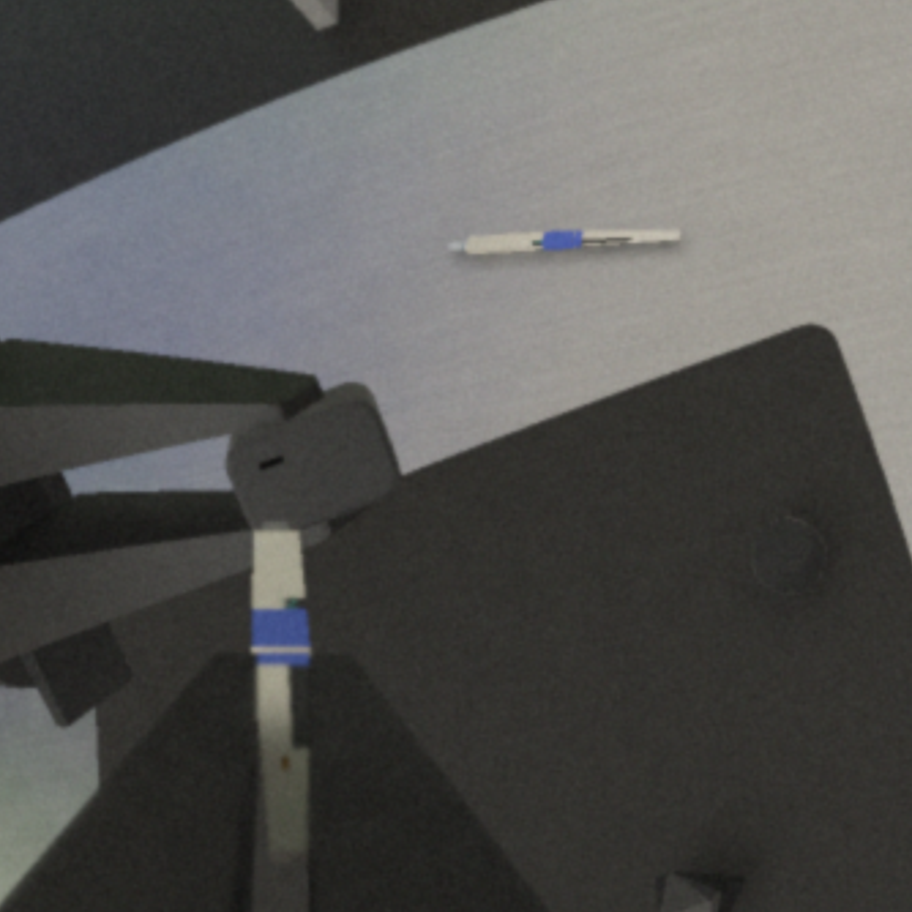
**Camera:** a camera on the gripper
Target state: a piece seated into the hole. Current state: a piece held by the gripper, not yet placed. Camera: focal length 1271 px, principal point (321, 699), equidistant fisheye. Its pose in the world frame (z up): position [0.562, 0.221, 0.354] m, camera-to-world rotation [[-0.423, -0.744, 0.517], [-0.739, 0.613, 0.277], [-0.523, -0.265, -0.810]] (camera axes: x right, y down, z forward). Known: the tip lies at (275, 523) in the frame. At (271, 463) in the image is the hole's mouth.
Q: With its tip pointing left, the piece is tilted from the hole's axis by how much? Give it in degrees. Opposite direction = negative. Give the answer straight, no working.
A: 1

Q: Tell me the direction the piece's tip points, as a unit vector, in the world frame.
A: [0.80, 0.03, -0.60]

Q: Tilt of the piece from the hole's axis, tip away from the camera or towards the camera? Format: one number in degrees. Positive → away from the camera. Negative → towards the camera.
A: 1

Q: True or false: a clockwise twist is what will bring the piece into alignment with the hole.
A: False

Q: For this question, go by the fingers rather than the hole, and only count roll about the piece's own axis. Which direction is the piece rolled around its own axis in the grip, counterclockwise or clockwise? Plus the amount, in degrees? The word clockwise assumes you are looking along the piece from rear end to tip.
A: Can't tell exactly from this view: probably between 12 deg clockwise and 18 deg counterclockwise. A closer look or another angle would help.

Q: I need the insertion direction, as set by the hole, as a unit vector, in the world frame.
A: [0.80, 0.00, -0.60]

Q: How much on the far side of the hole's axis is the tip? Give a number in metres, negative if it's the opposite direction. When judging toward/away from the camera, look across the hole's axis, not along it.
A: 0.0023

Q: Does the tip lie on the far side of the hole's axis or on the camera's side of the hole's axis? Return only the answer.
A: far side
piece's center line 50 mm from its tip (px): (280, 652)
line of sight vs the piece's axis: 16 deg

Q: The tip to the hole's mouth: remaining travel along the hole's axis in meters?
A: Hard to tell when looking along the axis: about 0.0060 to 0.0280 m. A side view would help.
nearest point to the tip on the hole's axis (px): (268, 508)
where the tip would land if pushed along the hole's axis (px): (277, 476)
